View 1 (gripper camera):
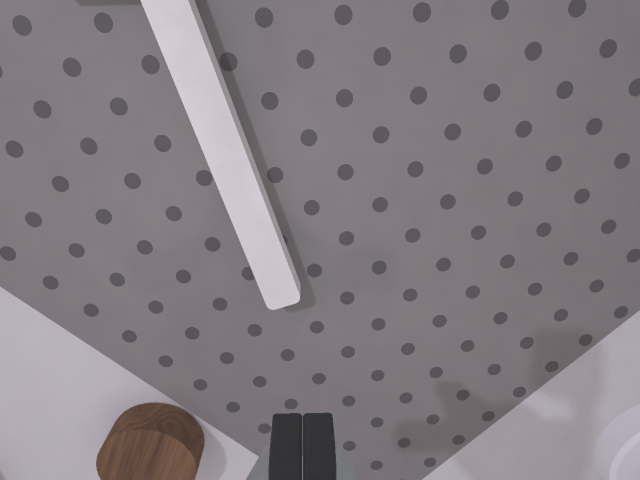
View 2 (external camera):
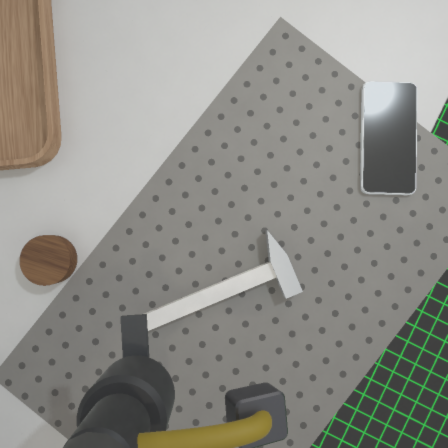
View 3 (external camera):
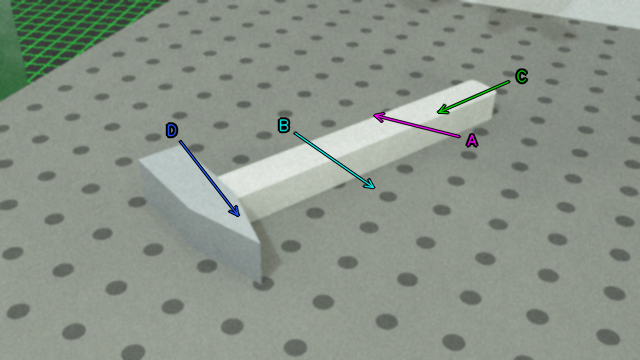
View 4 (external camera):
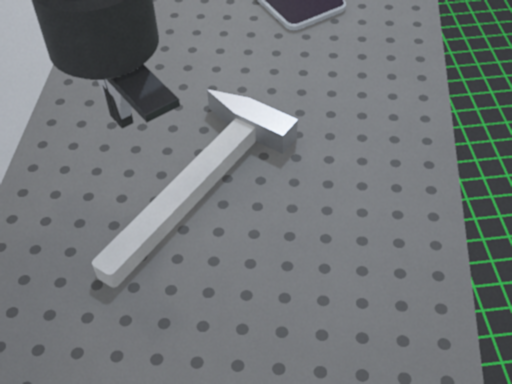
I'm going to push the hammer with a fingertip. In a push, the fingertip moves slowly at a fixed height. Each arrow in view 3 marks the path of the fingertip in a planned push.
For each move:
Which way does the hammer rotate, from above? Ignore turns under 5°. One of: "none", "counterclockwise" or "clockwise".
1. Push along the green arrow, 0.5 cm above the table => none
